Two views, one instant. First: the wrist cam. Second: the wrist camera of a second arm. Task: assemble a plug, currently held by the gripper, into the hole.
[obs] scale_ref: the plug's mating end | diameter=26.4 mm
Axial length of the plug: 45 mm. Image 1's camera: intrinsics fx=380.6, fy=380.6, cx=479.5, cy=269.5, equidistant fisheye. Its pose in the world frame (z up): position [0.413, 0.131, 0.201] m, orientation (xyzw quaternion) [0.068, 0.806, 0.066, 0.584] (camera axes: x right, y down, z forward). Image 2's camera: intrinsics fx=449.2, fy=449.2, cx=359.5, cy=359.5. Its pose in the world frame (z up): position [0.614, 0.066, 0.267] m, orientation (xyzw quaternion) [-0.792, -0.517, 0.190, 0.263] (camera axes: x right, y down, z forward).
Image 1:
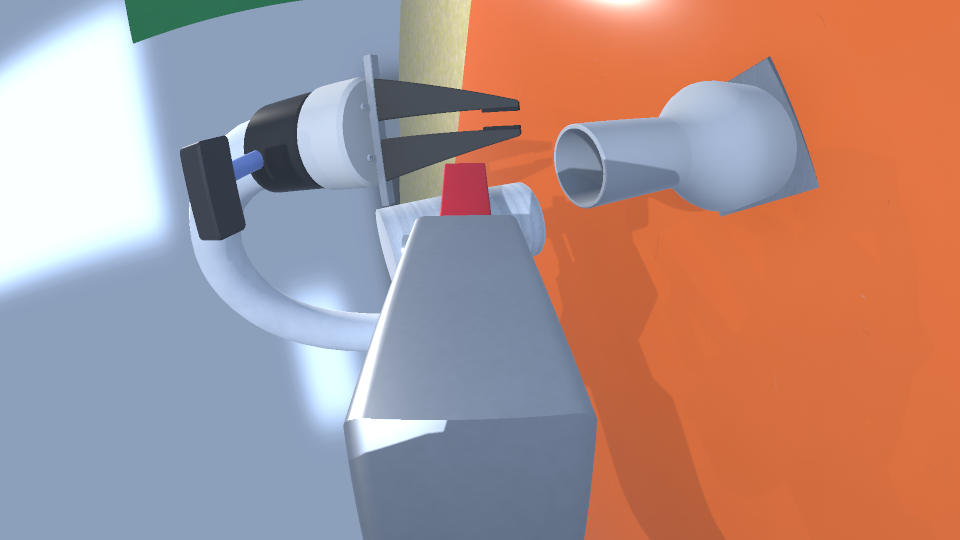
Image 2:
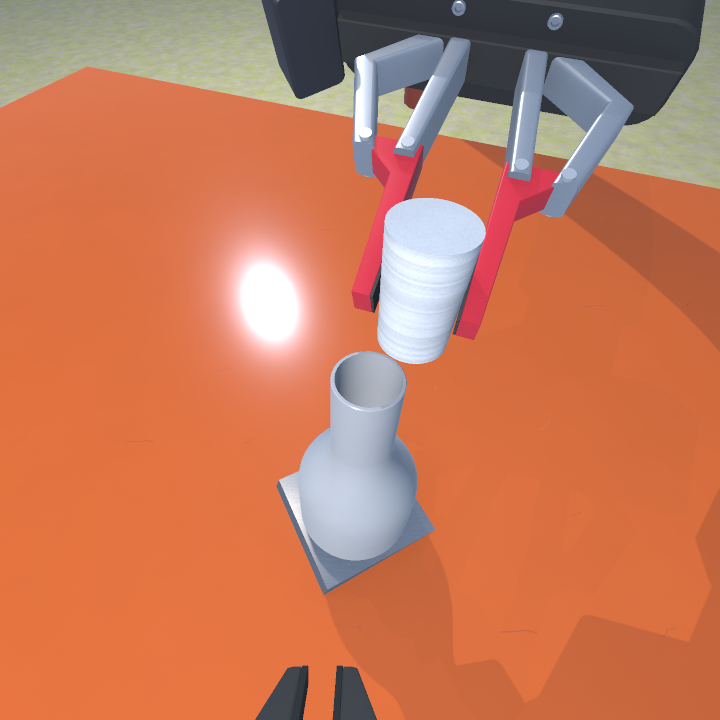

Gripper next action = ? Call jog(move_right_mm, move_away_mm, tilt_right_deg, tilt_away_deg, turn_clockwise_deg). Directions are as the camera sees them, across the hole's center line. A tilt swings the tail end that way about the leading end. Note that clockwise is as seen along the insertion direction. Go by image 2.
jog(-13.3, -3.4, 0, 0, 0)
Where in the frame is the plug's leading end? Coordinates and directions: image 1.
(525, 219)
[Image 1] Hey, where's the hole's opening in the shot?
(577, 166)
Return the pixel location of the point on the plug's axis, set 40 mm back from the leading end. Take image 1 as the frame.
(406, 251)
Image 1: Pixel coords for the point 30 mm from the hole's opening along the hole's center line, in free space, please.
(500, 181)
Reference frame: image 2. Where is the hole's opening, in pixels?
(368, 379)
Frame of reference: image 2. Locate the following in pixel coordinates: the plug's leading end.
(411, 337)
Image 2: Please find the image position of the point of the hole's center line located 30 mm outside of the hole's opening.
(374, 324)
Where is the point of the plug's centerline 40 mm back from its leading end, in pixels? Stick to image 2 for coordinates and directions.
(431, 241)
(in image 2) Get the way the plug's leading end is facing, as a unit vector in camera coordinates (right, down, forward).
[-0.05, 0.65, 0.76]
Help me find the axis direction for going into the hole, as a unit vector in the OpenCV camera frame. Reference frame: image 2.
[-0.05, 0.65, 0.76]
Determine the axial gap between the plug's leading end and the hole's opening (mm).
23 mm
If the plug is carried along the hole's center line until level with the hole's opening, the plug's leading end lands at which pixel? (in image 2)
(403, 377)
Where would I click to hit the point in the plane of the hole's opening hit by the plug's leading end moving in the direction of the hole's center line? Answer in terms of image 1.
(581, 205)
